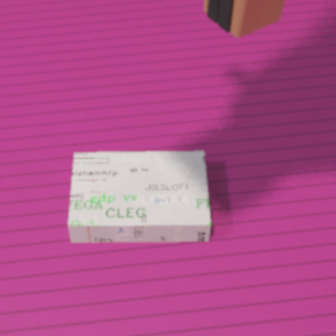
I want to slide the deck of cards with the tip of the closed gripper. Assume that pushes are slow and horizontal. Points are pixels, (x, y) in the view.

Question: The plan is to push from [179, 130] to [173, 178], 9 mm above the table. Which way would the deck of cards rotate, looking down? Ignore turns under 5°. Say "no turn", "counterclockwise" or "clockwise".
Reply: clockwise
